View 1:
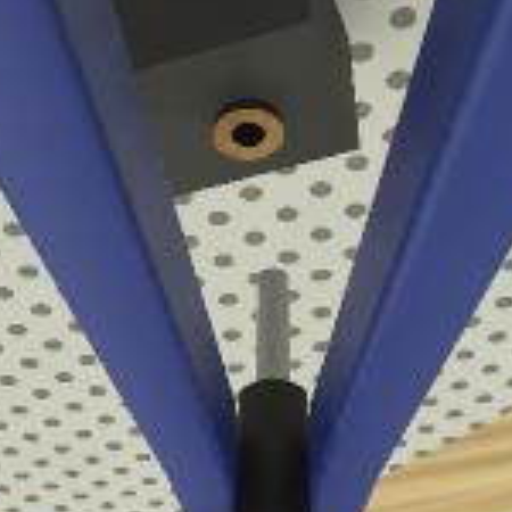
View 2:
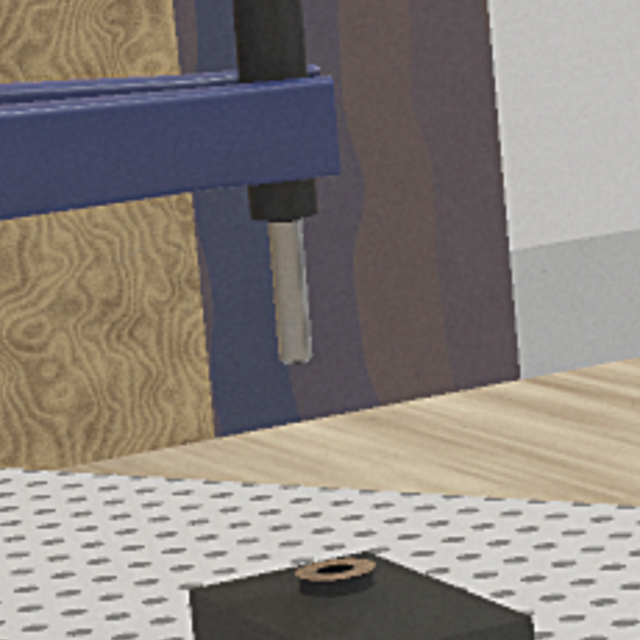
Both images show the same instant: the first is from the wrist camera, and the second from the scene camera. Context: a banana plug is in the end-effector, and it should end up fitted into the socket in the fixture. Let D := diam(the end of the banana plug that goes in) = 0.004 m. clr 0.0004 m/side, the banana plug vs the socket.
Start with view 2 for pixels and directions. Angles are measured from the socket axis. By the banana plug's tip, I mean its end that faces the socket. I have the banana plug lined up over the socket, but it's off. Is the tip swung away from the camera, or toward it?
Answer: Away from the camera.
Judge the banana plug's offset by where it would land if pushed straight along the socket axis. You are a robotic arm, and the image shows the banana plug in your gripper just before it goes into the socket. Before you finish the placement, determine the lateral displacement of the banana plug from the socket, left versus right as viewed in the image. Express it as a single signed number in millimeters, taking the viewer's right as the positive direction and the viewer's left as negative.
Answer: -2.3 mm
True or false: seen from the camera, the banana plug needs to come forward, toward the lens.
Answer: True
